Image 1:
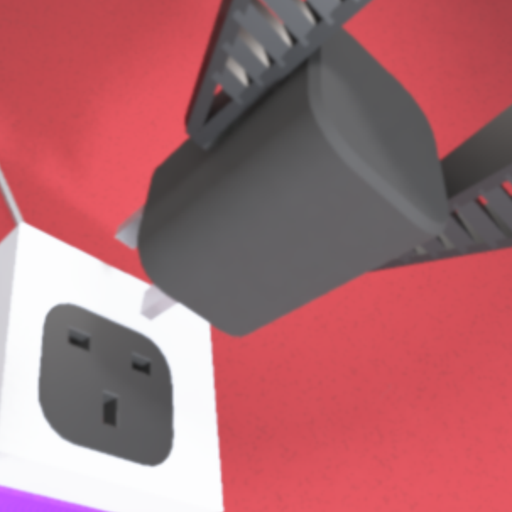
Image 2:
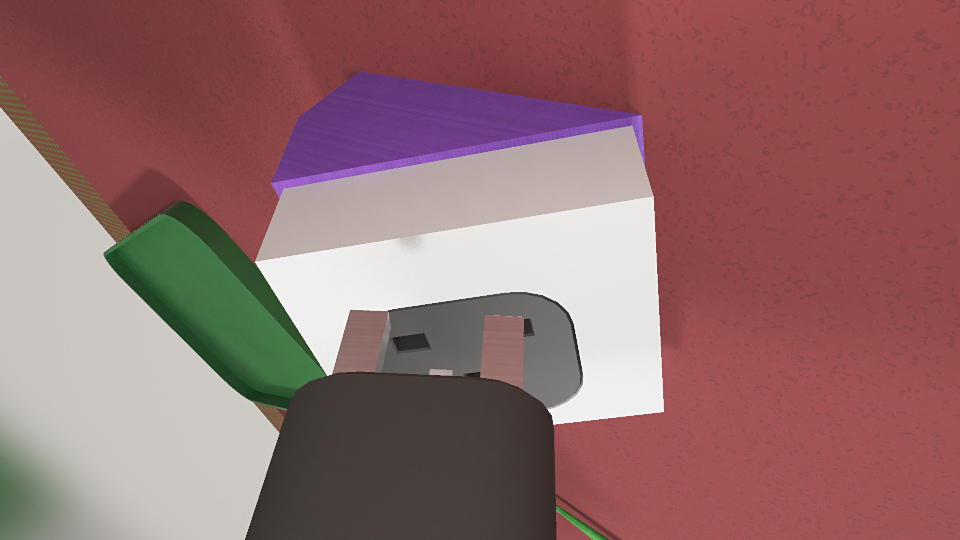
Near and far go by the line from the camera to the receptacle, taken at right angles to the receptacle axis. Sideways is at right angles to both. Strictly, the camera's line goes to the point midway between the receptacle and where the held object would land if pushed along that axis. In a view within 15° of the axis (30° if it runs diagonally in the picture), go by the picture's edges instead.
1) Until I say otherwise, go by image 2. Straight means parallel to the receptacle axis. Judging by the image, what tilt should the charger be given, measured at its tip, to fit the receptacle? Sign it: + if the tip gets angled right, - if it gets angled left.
-3°
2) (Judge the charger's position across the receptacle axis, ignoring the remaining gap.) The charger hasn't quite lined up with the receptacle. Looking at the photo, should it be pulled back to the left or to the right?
It should be pulled back to the right.
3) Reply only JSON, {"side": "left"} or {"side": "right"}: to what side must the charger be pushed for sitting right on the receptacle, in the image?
{"side": "right"}
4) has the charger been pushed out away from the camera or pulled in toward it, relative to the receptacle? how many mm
pulled in toward the camera, 22.4 mm
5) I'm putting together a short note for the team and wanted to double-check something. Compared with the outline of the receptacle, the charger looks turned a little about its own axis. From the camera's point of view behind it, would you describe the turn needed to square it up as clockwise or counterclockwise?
Counterclockwise
